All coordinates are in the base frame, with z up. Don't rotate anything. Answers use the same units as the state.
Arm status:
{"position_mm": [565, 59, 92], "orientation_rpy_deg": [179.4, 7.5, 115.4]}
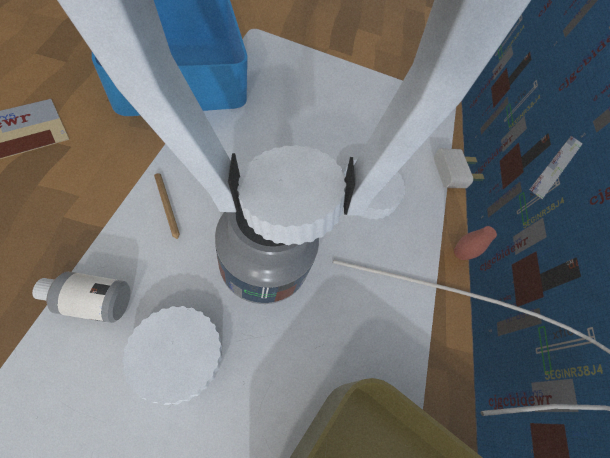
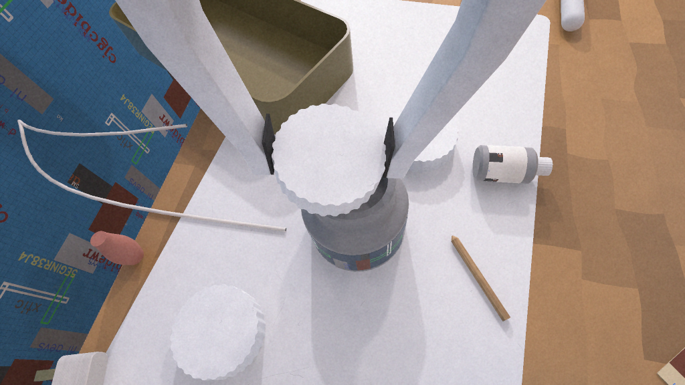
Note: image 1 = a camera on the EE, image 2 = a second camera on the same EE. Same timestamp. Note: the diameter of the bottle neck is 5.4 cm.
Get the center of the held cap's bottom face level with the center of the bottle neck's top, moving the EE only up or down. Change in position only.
[0, 0, -16]

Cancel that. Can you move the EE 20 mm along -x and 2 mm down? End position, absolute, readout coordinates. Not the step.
[545, 59, 90]
